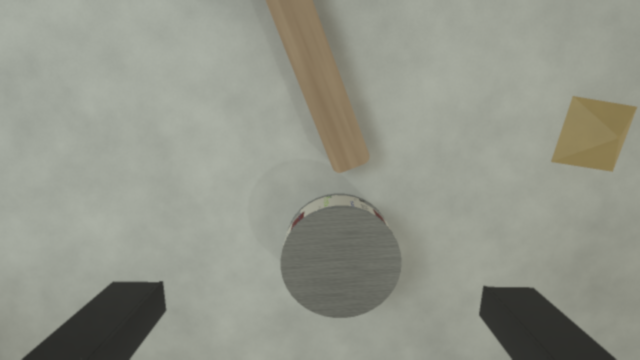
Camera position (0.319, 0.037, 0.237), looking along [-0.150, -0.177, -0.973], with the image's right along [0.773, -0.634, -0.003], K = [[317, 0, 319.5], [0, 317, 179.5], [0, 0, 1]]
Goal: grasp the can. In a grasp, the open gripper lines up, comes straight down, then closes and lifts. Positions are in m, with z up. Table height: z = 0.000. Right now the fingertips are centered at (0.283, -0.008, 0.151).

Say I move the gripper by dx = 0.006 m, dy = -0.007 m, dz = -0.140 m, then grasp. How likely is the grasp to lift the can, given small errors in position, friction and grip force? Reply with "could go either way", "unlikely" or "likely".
unlikely

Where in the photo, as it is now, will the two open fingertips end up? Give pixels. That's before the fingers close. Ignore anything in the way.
(268, 185) and (399, 187)
